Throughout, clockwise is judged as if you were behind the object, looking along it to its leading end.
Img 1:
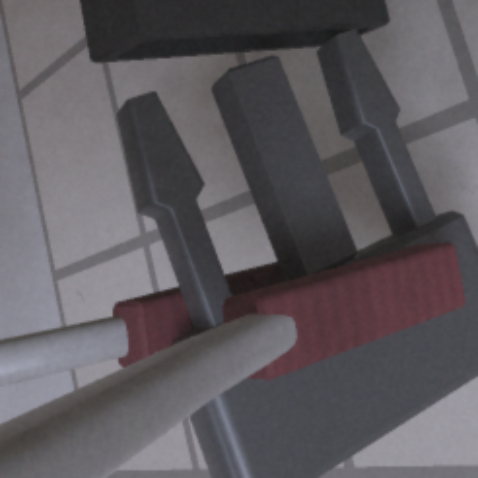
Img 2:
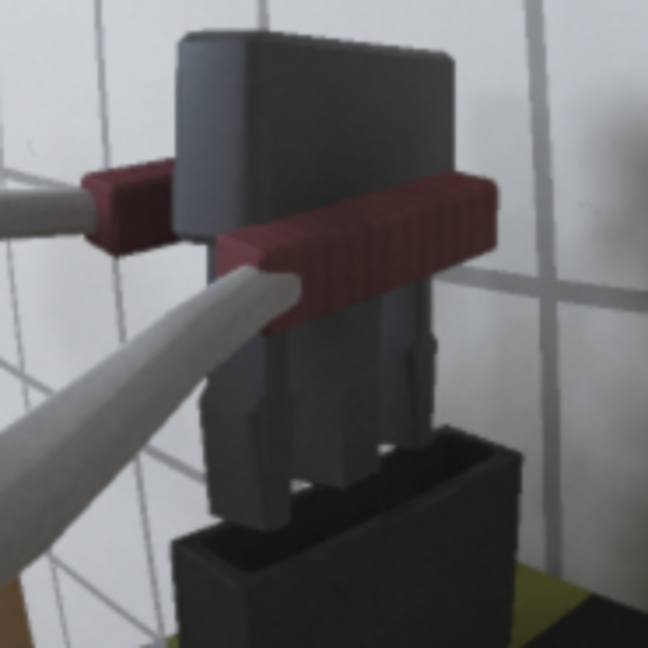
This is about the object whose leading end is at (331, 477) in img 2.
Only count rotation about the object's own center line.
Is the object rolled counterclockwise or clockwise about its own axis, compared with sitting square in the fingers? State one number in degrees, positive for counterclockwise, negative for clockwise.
14.8

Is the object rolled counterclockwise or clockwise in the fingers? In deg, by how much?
counterclockwise, 14.8°
